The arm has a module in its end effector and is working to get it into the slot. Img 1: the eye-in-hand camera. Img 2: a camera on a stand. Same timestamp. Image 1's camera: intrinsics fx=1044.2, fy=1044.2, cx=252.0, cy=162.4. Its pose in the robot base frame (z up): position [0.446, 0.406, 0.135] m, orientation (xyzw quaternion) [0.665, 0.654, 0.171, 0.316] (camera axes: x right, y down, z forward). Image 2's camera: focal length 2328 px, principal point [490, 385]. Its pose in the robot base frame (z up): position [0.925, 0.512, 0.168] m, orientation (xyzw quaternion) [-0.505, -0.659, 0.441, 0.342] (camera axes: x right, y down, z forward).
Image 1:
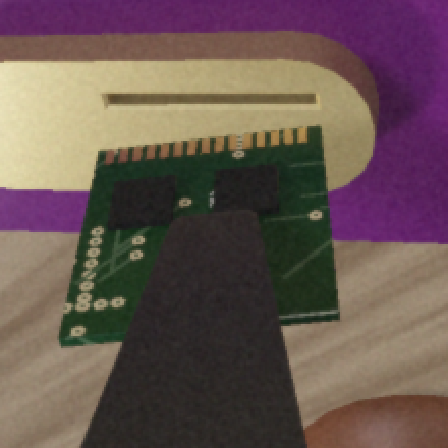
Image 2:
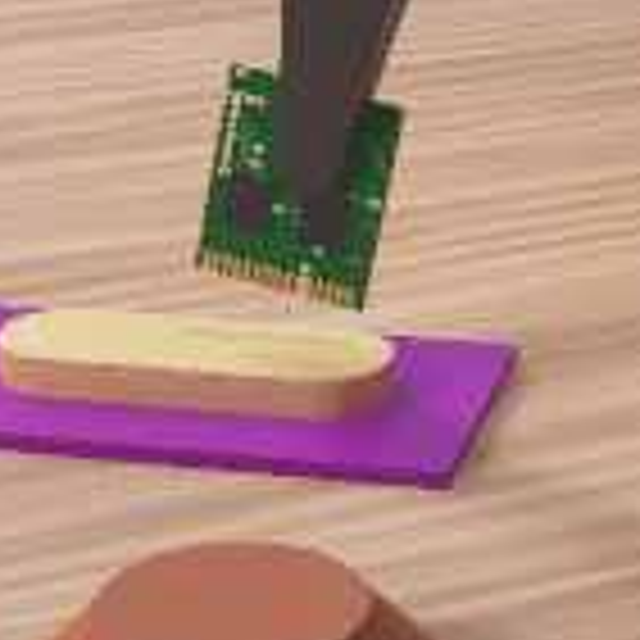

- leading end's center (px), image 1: [209, 141]
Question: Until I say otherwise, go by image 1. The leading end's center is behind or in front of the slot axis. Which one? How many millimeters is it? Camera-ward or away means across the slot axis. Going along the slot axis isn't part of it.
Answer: 1.1 mm in front
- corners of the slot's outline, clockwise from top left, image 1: [105, 96], [314, 95], [316, 106], [108, 106]
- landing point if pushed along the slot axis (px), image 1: [223, 101]
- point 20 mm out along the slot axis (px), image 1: [177, 187]
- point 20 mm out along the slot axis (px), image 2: [264, 236]
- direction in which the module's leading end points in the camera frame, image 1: [0.00, -0.57, 0.82]
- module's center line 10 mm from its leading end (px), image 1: [207, 181]
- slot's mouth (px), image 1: [208, 101]
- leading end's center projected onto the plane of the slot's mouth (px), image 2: [280, 338]
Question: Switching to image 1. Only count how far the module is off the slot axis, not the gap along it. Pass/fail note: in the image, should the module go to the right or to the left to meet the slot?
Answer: To the left
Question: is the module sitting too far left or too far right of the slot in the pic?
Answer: too far right
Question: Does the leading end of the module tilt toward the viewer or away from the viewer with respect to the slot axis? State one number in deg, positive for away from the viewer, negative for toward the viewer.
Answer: +9
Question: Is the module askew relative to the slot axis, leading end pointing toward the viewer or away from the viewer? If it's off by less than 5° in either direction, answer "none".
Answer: away
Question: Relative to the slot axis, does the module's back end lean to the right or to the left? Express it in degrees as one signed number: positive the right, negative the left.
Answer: +8
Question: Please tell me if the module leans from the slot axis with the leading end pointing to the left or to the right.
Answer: left
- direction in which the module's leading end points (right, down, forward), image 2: [-0.21, 0.92, 0.33]
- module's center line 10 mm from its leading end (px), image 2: [288, 238]
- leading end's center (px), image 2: [278, 288]
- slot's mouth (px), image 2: [267, 337]
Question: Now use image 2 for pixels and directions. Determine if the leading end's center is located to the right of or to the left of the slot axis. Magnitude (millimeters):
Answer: 2.3 mm right
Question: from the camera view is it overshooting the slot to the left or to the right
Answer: to the right
